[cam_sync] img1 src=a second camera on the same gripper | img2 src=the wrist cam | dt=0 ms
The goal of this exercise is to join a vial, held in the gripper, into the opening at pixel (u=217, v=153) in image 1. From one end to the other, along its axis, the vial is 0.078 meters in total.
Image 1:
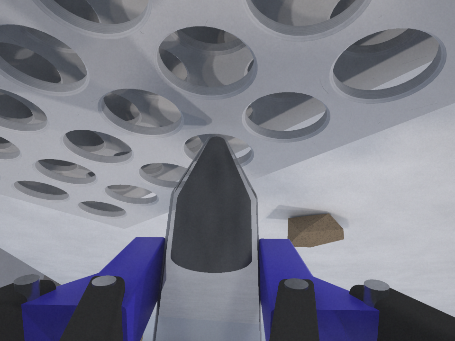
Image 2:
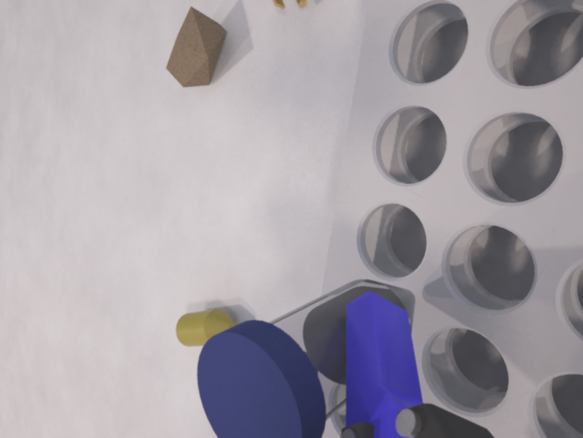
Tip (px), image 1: (217, 139)
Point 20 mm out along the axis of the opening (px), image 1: (213, 199)
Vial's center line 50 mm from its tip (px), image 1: (210, 284)
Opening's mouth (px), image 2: (390, 240)
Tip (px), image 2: (406, 298)
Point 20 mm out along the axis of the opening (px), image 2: (359, 244)
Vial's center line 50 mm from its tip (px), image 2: (319, 354)
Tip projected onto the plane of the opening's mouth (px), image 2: (415, 295)
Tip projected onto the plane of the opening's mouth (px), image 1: (218, 124)
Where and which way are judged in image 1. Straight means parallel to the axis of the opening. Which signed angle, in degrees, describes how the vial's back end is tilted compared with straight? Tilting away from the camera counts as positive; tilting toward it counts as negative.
-8°
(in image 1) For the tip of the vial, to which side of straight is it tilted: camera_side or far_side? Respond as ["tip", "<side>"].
["tip", "far_side"]
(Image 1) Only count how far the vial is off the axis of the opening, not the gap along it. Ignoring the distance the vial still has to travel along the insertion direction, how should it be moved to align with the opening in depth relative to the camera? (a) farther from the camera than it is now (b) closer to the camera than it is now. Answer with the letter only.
a
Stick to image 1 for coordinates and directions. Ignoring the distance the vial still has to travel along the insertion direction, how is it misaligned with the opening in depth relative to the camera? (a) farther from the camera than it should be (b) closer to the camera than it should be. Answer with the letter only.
b
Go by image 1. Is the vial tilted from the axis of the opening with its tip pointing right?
No
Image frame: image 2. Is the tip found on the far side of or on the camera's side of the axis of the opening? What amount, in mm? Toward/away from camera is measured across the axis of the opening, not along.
Camera's side, 4.8 mm
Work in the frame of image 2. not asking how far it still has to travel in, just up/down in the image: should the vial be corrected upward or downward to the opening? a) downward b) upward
b
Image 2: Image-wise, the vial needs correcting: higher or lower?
Higher
